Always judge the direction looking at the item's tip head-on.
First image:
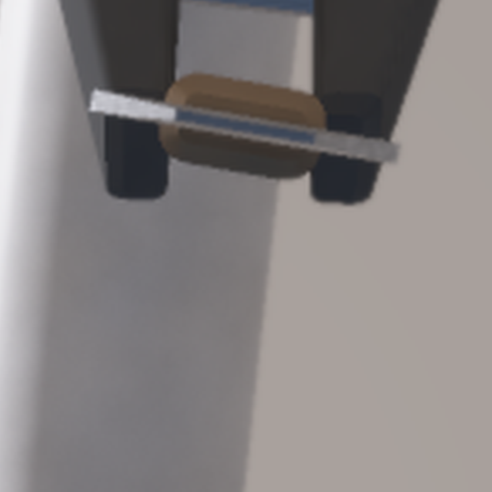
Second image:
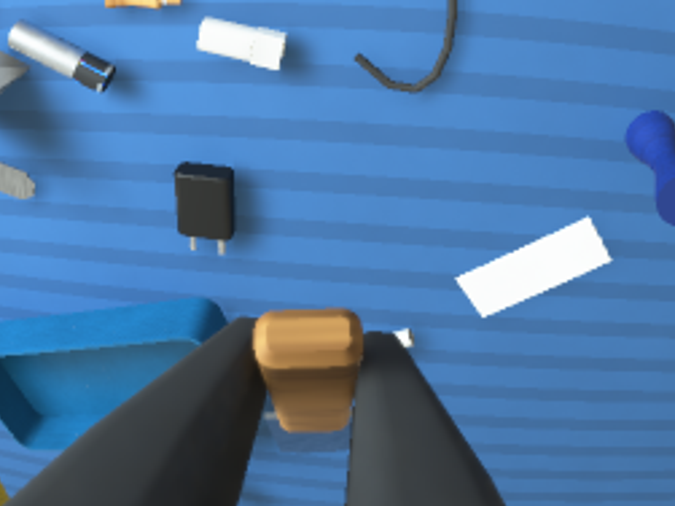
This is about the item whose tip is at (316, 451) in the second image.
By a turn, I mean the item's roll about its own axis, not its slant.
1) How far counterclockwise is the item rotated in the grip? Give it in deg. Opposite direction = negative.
-9
